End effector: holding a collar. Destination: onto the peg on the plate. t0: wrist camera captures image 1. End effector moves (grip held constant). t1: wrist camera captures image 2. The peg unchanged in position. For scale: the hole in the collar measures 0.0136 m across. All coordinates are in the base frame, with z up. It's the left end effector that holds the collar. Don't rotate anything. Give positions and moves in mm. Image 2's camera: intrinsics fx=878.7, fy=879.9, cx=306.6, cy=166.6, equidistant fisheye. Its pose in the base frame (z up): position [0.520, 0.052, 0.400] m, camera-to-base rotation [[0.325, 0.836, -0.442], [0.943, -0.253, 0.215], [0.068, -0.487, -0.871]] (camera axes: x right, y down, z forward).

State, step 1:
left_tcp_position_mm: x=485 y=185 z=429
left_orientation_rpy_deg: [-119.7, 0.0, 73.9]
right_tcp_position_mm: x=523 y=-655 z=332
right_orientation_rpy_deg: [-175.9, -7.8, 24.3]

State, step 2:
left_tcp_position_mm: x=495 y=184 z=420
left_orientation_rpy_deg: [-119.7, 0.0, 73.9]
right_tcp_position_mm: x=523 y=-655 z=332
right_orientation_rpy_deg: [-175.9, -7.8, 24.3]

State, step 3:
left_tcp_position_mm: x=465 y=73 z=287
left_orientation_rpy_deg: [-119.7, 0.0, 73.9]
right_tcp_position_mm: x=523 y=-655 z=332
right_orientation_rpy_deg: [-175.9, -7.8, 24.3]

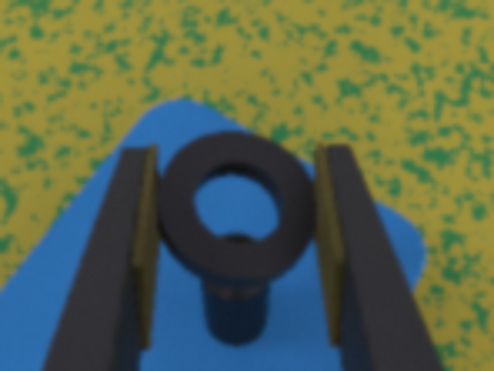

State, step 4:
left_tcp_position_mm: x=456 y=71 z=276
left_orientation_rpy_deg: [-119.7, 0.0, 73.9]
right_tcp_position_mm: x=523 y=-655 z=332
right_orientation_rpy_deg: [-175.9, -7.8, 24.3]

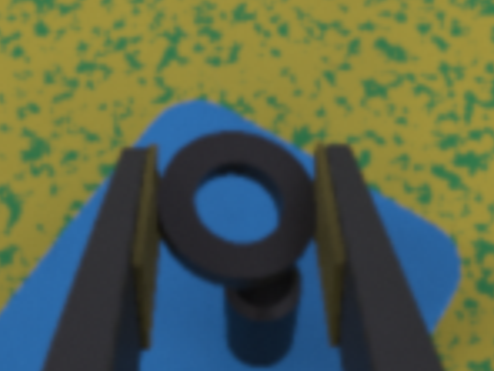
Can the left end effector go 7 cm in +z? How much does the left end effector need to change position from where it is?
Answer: x=0 y=0 z=70
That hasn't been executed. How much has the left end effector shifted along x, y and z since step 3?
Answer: x=-9 y=-2 z=-11
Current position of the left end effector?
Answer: x=456 y=71 z=276
